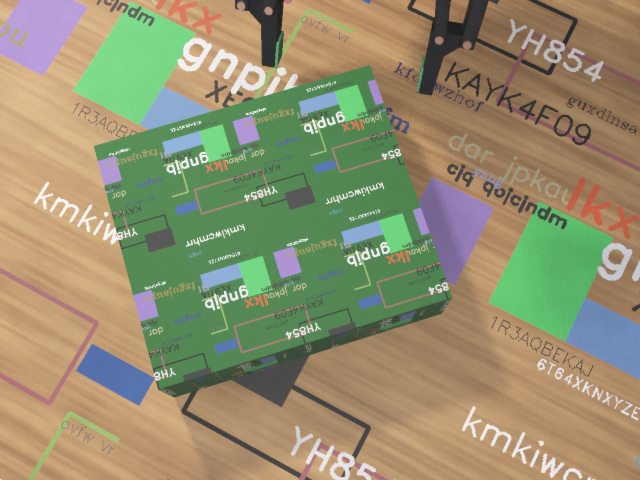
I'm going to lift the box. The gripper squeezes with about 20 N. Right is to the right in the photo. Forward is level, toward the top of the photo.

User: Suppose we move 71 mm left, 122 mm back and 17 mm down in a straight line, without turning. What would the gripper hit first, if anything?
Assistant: The box
